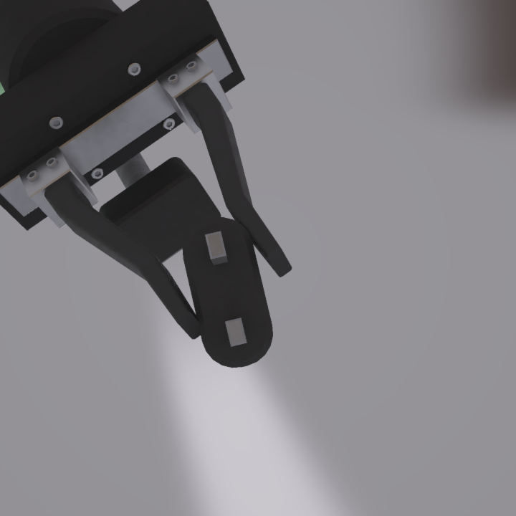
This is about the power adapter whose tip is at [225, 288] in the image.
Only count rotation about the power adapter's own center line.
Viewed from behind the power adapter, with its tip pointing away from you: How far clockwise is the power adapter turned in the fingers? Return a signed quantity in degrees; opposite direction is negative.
-22
